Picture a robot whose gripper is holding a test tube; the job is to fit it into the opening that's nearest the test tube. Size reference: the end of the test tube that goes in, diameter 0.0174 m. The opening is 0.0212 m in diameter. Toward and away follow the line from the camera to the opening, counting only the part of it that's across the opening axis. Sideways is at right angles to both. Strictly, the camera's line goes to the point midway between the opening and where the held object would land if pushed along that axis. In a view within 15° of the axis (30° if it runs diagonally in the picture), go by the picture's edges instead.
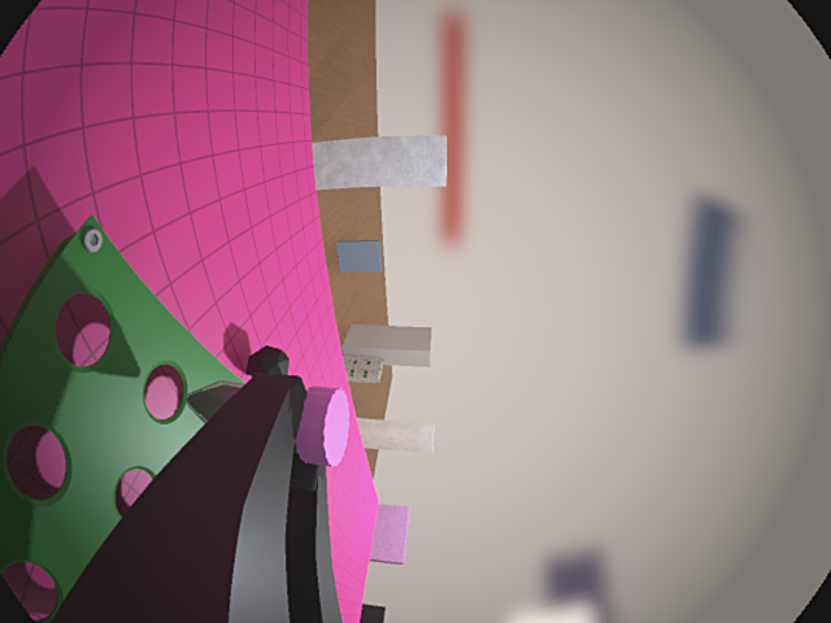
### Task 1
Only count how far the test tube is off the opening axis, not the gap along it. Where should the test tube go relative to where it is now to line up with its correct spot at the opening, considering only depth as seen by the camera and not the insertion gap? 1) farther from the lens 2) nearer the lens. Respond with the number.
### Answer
1

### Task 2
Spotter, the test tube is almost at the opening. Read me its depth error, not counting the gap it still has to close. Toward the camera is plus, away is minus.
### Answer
+1.7 mm

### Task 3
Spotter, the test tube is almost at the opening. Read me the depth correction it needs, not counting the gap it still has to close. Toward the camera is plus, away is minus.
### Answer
-1.7 mm
